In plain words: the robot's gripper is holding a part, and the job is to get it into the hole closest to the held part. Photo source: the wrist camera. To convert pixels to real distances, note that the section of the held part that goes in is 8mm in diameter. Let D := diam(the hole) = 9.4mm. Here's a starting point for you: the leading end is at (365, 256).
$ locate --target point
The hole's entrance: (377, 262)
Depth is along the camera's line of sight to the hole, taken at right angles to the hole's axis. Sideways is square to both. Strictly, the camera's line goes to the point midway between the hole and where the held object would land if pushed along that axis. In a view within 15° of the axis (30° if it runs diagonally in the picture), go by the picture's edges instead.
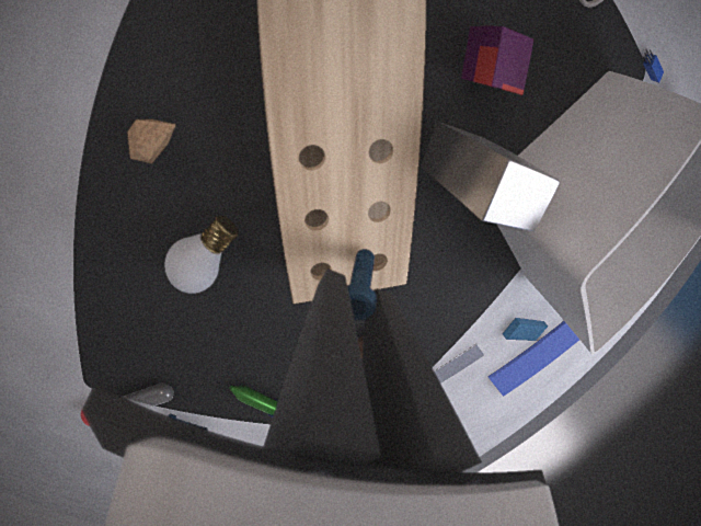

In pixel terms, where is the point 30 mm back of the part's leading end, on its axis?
(358, 297)
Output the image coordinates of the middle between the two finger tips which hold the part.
(355, 287)
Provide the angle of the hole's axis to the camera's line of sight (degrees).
41 deg
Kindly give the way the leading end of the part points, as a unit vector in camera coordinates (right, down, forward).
[0.12, -0.48, 0.87]
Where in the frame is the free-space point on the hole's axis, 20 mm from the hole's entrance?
(392, 292)
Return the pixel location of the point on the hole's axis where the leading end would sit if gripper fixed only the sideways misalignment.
(378, 264)
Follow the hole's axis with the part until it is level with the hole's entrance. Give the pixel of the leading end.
(364, 254)
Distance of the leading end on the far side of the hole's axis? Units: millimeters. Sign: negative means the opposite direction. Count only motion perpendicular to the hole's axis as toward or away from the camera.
-7.2
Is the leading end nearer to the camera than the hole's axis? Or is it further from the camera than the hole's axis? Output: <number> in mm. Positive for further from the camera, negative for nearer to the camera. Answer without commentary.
-7.2
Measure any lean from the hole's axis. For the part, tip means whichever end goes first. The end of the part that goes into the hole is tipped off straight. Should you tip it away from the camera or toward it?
toward
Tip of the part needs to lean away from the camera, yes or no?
No
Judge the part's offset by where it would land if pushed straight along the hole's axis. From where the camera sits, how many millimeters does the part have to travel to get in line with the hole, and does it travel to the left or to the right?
3.6 mm, to the right
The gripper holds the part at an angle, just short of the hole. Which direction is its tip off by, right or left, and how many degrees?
Right, 15 degrees
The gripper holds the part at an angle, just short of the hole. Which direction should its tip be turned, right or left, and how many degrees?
Left, 15 degrees
